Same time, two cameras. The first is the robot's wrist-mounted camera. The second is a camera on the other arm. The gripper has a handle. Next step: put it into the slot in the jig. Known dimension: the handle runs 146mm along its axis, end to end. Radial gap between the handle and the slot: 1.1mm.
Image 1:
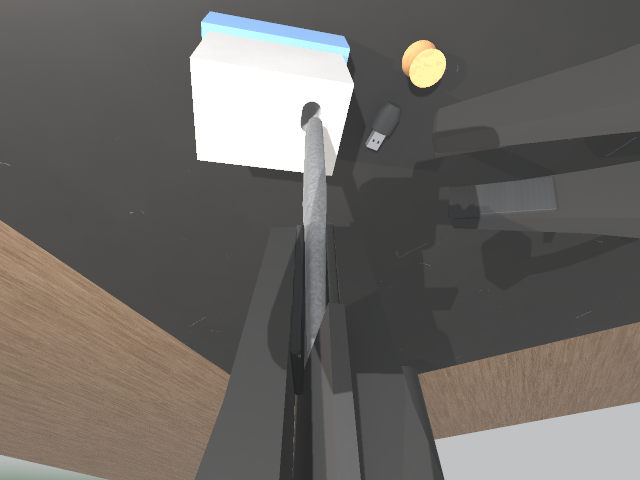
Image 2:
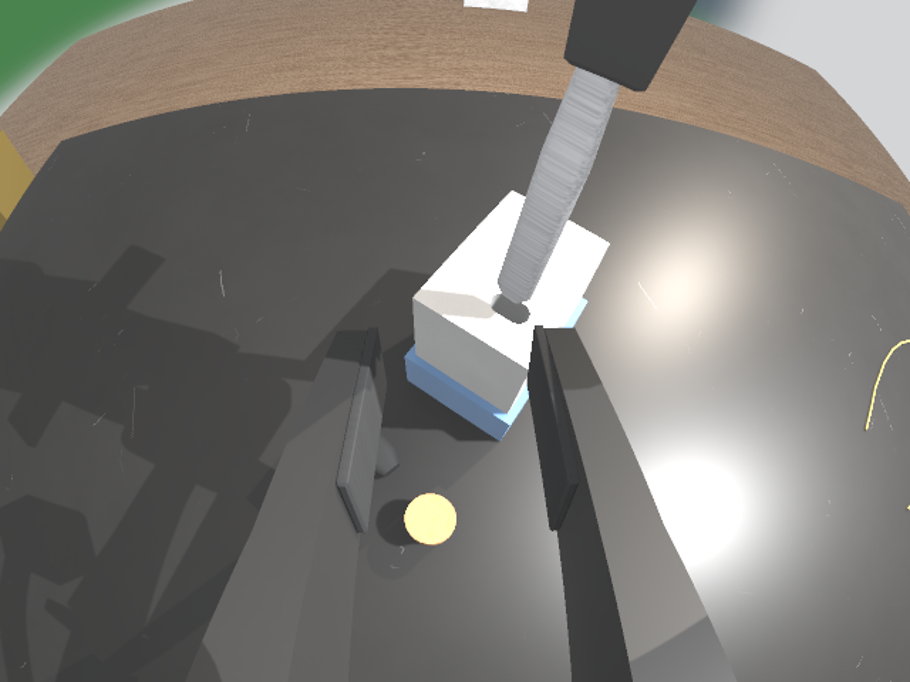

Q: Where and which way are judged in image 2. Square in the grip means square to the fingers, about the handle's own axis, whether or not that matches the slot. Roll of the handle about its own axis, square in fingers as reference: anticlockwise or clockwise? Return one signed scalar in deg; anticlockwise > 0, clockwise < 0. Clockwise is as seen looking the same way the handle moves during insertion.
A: -12
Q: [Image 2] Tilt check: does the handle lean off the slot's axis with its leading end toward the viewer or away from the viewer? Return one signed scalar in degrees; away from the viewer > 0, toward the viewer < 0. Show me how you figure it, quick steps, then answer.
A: Leading end at x=511, y=295
50 mm back along its center line: x=562, y=169
If it were straight, that would be at x=547, y=170
The difference has a component of 5.6 px away from the viewer
At about 2.66 px/mm, that's 5.6 / 2.66 = 2.1 mm
Its back end leans asin(2.1 / 50) = 2° that way, so its leading end points toward the viewer
Answer: -2
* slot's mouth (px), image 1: x=310, y=117
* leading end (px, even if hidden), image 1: x=313, y=127
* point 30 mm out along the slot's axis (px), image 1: x=314, y=151
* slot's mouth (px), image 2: x=510, y=308
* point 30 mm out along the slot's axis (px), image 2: x=527, y=249
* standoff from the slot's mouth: 8.1 mm
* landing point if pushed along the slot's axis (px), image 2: x=507, y=309
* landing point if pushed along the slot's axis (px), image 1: x=312, y=119
